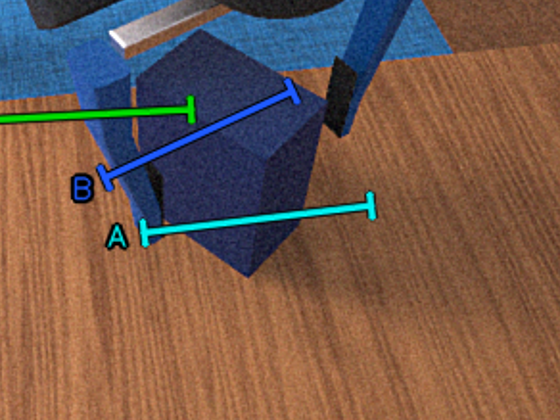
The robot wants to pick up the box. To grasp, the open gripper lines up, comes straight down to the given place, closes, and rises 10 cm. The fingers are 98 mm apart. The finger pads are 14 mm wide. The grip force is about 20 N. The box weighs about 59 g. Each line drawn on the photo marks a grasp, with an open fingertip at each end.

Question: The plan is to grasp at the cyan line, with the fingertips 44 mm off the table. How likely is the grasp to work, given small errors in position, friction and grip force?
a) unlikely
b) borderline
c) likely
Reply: a
